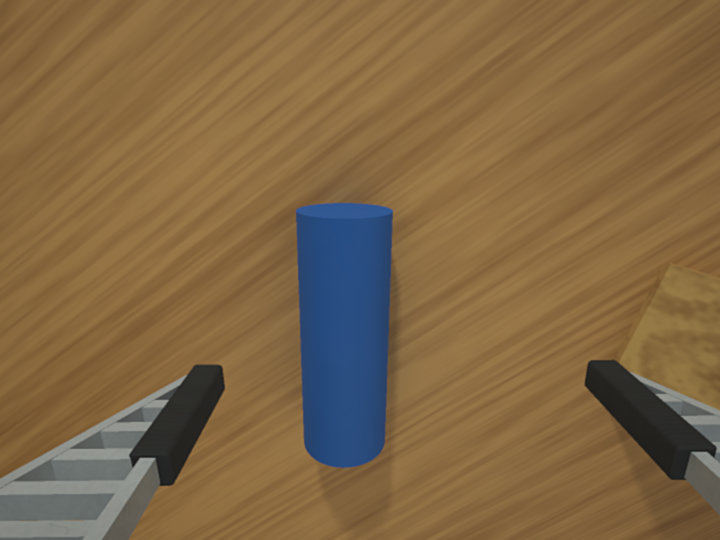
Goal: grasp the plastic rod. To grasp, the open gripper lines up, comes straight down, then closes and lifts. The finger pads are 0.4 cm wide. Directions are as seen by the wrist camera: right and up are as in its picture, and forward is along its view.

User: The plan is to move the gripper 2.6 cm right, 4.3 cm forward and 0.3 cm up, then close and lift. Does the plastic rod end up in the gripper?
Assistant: No

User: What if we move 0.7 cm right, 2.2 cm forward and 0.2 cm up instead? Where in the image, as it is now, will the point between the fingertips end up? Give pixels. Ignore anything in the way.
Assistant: [421, 349]

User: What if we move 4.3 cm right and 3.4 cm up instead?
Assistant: [588, 231]
